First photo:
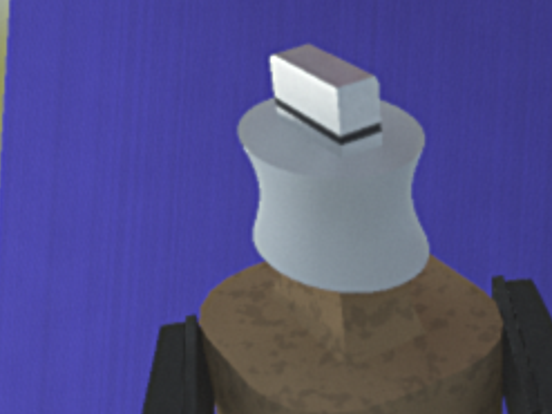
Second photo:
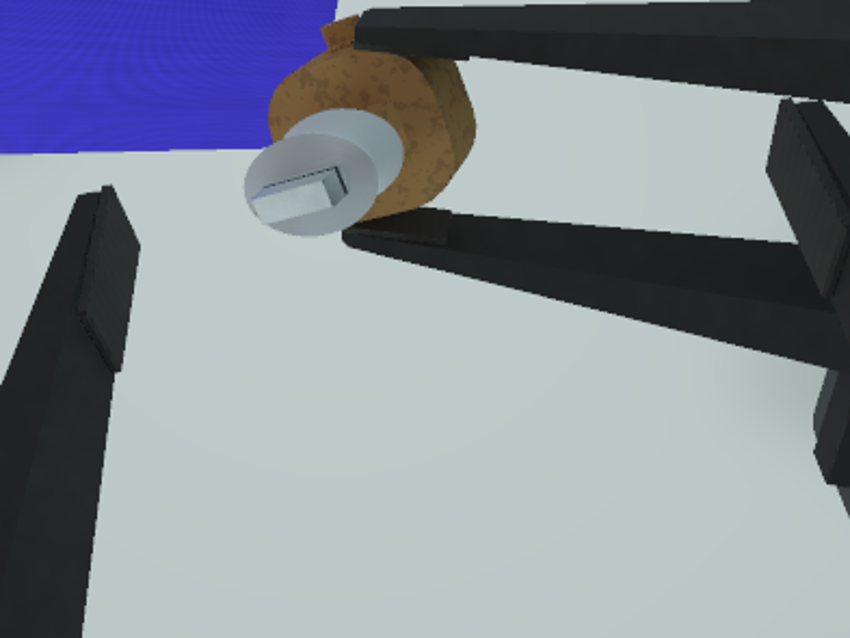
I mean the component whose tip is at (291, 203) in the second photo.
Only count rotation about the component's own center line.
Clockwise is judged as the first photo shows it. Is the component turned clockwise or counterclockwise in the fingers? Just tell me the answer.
Counterclockwise
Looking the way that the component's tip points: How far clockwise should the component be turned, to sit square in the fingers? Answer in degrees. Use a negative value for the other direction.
-27
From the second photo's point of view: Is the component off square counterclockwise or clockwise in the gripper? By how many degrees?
Counterclockwise, 27°
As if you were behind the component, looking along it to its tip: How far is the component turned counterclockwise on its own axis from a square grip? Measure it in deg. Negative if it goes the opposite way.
-27
